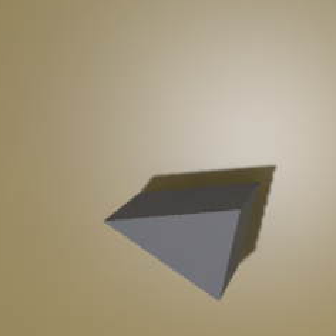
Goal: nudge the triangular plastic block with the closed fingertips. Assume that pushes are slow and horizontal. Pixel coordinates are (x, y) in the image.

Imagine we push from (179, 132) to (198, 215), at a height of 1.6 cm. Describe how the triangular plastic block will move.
It slides along with almost no turn.
